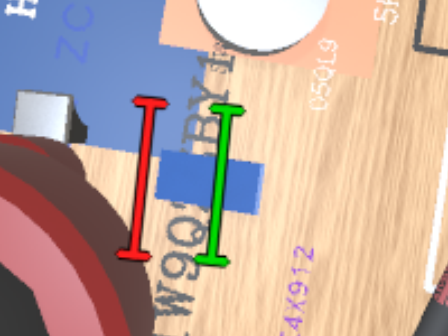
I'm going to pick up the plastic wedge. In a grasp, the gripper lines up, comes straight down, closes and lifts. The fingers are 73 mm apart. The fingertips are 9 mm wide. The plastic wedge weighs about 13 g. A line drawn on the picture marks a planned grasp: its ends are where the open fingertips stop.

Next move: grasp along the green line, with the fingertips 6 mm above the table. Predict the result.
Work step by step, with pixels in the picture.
Open fingertips: (211, 260) and (227, 109)
Way in: clear.
The fingers overlap it by 10 mm from their tips.
Width at the pads: 23 mm
Once gripped, the pads press on it head-on.
Weight: about 13 g
Center of mass: (221, 183), 1 mm horizontally from the middle of where it's gripped
The pads can hold that.
Answer: It's held firmly, and lifts cleanly.
